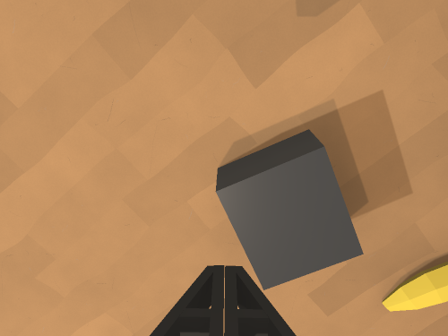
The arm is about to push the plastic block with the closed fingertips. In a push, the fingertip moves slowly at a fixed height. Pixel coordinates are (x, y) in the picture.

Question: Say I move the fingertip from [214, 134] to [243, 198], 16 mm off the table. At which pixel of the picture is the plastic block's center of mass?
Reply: [286, 208]

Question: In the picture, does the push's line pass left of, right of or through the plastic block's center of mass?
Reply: Left of it

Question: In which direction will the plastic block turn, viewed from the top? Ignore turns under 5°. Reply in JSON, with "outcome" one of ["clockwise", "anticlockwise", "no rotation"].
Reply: {"outcome": "anticlockwise"}
